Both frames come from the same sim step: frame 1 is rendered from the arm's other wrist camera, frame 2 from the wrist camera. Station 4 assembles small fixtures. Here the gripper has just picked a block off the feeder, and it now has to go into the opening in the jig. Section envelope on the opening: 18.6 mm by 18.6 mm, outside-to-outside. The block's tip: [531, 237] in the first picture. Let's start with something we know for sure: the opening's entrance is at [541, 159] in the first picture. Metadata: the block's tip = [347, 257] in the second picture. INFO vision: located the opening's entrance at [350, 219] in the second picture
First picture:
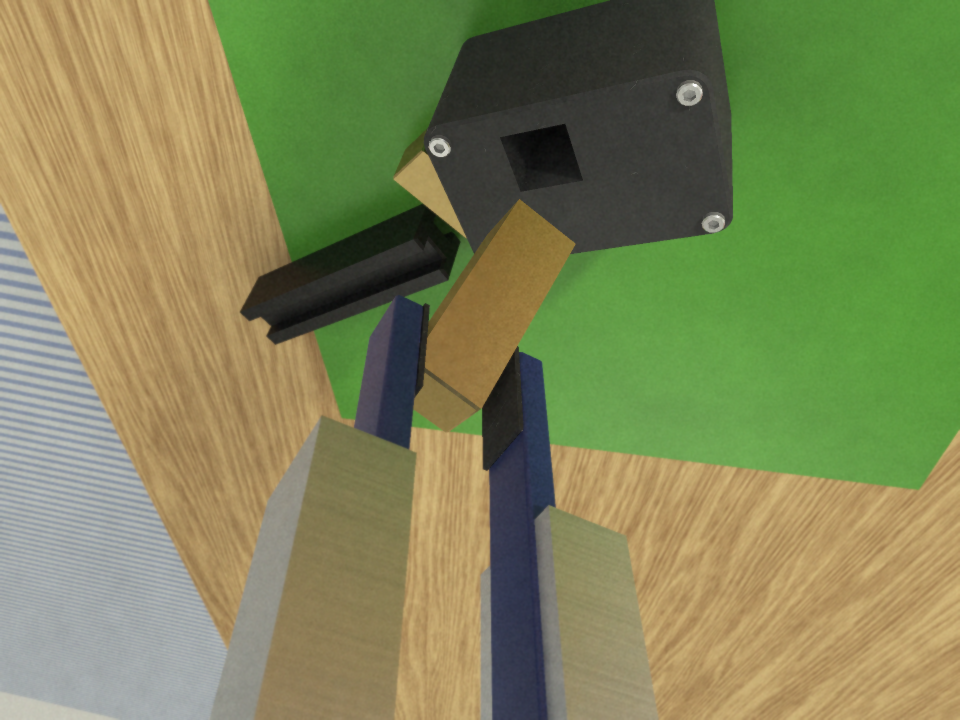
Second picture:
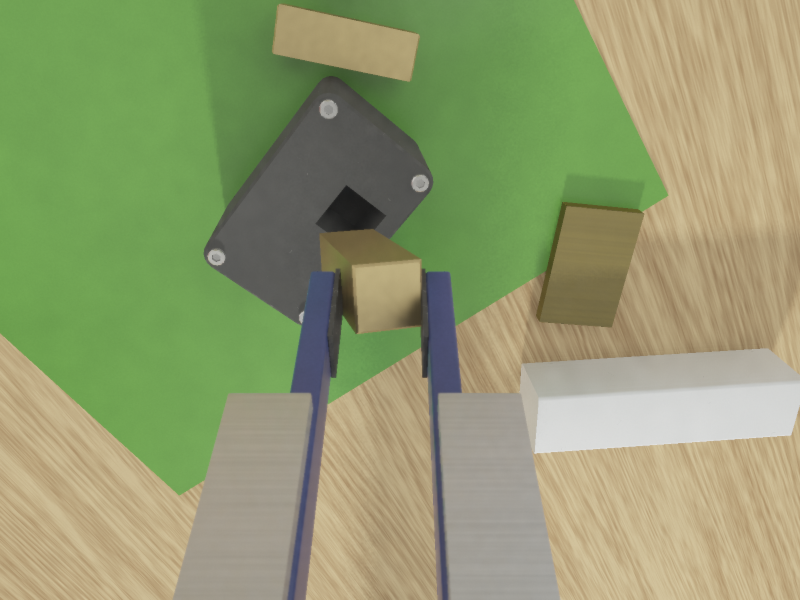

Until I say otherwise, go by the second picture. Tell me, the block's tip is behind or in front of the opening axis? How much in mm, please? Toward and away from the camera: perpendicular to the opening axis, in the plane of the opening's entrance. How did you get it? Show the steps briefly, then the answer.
The second picture: tip at [347, 257], opening at [350, 219]
The first picture: tip at [531, 237], opening at [541, 159]
Let g be the gap along the axis, d the offset away from the second picture's camera, and s the offset to the right in the second picture
s ≈ -1.4 mm
In the second picture it looks 12.1 mm out along the axis: 0.31 g + 0.95 d + 0.01 s = 12.1
In the first picture it looks 18.9 mm out along the axis: 0.58 g - 0.75 d - 0.31 s = 18.9
Solving: g = 34.0 mm, d = 1.7 mm
Final answer: behind, 1.7 mm
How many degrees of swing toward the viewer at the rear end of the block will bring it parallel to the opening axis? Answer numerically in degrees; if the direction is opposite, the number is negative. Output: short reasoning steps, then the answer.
Tip at [347, 257]
50 mm back along its center line: [385, 293]
If it were straight, that would be at [348, 329]
The difference has a component of 32.2 px toward the viewer
At about 3.56 px/mm, that's 32.2 / 3.56 = 9.0 mm
Its rear end leans asin(9.0 / 50) = 10° that way, so its tip points away from the viewer
Final answer: -10
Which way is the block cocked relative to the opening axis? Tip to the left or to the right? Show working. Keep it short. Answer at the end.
Tip at [347, 257]
50 mm back along its center line: [385, 293]
If it were straight, that would be at [348, 329]
The difference has a component of 37.4 px to the right
At about 3.97 px/mm, that's 37.4 / 3.97 = 9.4 mm
Its rear end leans asin(9.4 / 50) = 11° that way, so its tip points to the left
Final answer: left
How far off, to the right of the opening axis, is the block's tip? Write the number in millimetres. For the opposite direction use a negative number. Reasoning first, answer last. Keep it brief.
Tip at [347, 257], opening at [350, 219]
Gap along the axis ≈ 33.7 mm
Pushed straight in, it lands at [347, 224]
Its miss has a component of 3.9 px to the left
Scale that way ≈ 2.72 px/mm
Offset = 3.9 / 2.72 = 1.4 mm
Final answer: -1.4
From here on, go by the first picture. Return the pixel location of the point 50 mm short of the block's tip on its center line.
[438, 386]
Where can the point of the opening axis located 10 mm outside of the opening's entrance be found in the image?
[536, 181]
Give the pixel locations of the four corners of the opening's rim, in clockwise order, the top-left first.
[499, 137], [565, 123], [583, 180], [520, 191]
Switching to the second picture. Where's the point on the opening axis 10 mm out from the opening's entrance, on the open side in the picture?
[351, 228]
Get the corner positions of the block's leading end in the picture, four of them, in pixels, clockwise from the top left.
[321, 234], [370, 230], [373, 279], [324, 284]
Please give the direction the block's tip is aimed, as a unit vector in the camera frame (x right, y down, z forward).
[-0.27, -0.24, 0.93]
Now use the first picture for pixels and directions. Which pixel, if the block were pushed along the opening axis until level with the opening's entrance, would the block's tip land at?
[549, 158]
